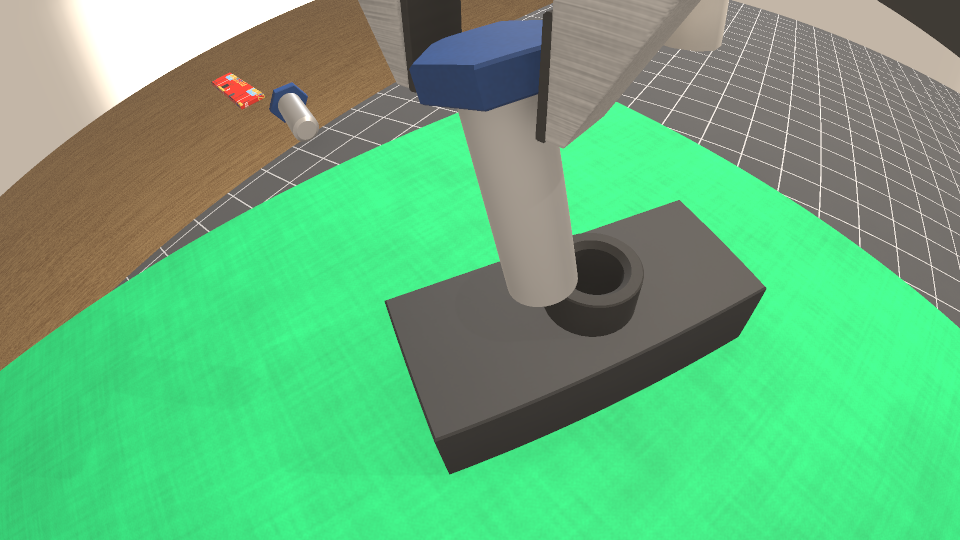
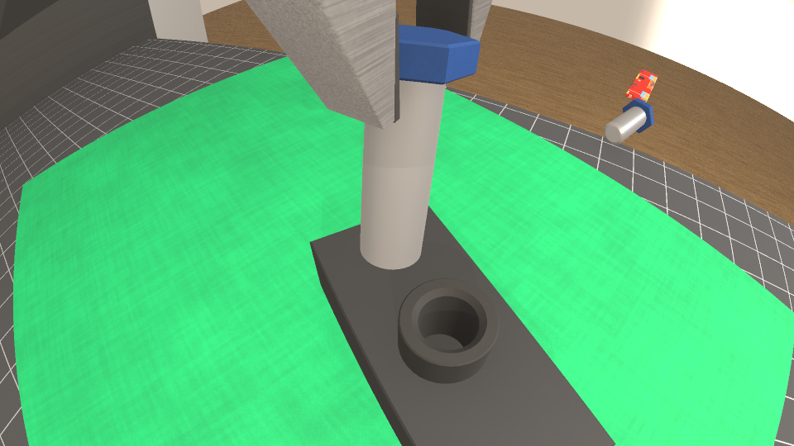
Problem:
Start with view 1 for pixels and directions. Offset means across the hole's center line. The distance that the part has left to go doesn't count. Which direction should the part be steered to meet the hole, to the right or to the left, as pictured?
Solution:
It should be steered to the right.
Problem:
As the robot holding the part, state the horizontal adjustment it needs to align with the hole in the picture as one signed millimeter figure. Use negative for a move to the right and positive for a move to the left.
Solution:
-11.1 mm
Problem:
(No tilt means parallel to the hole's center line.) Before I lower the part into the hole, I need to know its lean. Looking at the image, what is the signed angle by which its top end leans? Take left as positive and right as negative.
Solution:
10°
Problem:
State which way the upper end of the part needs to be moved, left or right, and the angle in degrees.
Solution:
Right, 10 degrees
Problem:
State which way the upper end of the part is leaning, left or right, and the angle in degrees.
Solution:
Left, 10 degrees
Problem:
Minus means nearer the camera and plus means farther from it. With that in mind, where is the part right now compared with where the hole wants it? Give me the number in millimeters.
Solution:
-16.1 mm
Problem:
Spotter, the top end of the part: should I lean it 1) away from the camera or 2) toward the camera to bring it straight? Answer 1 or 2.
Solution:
2
